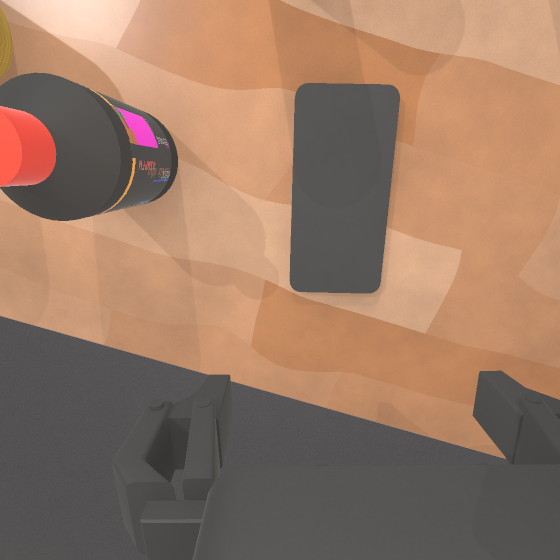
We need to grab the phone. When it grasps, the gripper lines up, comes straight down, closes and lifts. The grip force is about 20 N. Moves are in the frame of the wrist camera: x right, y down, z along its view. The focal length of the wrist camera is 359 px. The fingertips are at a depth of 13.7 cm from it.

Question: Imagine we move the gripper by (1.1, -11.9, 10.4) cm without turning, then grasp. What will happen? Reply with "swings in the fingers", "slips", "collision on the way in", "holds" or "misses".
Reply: holds

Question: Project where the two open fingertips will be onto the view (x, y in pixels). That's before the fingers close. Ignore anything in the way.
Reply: (269, 170) and (407, 166)

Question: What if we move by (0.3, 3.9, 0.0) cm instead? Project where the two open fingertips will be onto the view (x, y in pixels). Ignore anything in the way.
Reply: (239, 499) and (483, 497)

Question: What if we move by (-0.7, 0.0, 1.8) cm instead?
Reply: (220, 383) and (436, 381)

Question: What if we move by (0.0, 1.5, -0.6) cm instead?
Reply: (229, 442) and (484, 439)

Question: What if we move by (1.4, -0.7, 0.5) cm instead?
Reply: (268, 374) and (504, 371)

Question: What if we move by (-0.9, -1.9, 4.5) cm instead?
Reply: (226, 331) and (410, 328)

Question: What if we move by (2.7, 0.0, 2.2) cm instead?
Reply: (299, 381) and (510, 378)

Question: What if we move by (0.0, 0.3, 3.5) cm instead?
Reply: (241, 379) and (435, 377)

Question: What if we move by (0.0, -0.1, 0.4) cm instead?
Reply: (233, 390) and (470, 387)
